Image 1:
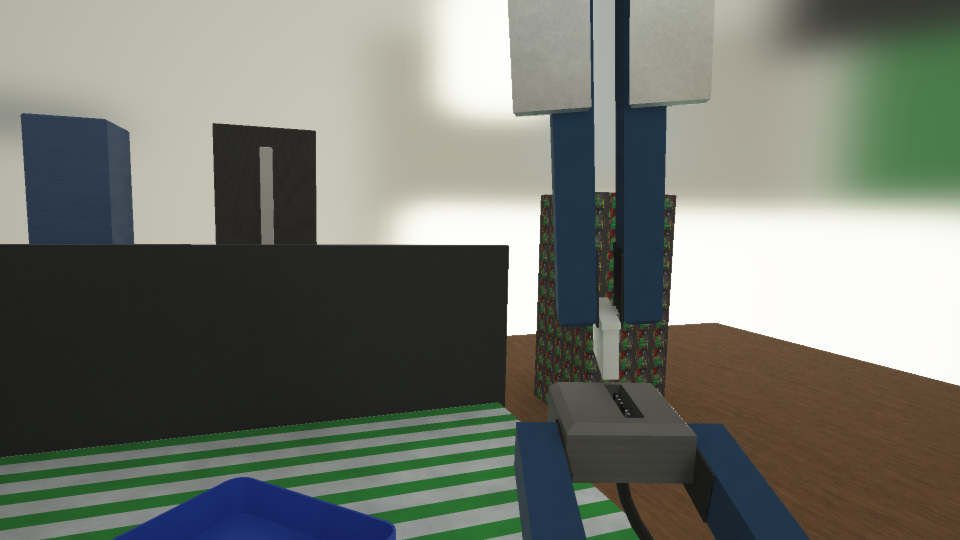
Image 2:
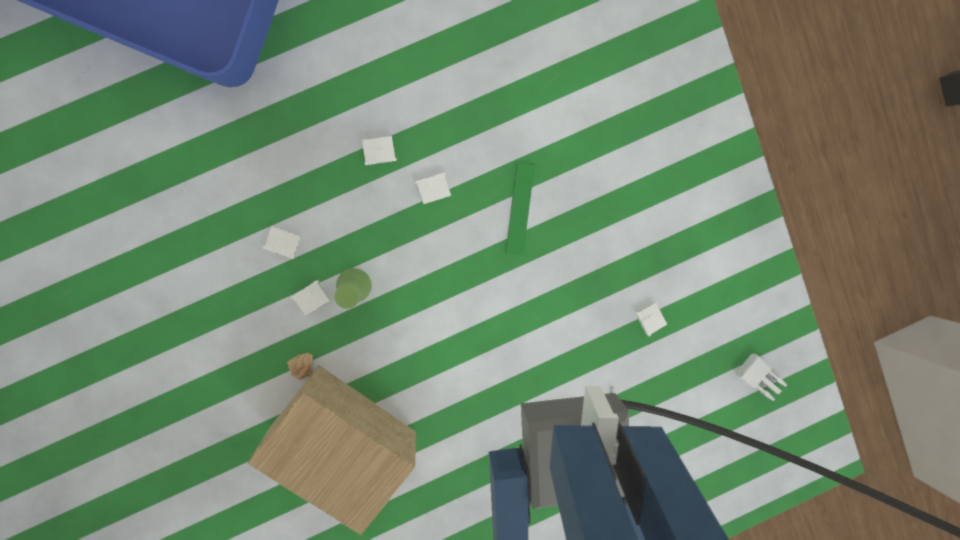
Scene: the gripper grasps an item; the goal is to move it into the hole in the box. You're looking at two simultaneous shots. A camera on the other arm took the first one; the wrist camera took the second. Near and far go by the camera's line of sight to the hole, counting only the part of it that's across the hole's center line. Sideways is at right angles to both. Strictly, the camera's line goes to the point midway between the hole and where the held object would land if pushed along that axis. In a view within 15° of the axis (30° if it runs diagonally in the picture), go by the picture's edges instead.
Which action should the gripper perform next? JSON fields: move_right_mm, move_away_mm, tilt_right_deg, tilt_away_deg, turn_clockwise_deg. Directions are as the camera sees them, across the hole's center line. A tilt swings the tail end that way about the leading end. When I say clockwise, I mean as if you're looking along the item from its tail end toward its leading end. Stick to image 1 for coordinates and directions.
{"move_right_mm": 5.9, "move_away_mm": -17.9, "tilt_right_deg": 3, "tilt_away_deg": 6, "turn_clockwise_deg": -5}
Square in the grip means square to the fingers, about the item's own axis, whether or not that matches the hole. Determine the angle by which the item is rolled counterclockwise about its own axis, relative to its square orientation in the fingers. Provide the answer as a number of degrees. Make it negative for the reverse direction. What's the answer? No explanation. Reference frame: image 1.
0
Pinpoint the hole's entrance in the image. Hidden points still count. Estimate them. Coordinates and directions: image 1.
(623, 399)
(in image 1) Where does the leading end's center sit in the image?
(605, 364)
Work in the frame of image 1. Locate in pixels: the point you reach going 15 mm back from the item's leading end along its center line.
(605, 321)
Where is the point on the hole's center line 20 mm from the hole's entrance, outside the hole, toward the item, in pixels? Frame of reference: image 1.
(627, 334)
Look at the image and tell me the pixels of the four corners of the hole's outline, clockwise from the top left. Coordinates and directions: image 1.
(603, 384), (621, 384), (645, 418), (625, 417)
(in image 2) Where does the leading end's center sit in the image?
(589, 417)
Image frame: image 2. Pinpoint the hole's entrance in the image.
(588, 461)
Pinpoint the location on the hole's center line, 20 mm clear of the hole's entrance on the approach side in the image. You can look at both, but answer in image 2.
(609, 500)
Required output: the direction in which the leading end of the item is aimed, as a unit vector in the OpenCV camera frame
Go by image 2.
[-0.03, -0.31, 0.95]
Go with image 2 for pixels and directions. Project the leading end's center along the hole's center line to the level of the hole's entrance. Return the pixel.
(585, 411)
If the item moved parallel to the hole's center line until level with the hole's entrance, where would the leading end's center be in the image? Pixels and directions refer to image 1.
(604, 376)
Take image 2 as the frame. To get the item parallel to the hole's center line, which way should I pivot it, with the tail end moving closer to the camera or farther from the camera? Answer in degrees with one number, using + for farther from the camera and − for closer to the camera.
-2
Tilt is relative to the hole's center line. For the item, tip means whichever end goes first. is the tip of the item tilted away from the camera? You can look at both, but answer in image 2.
no
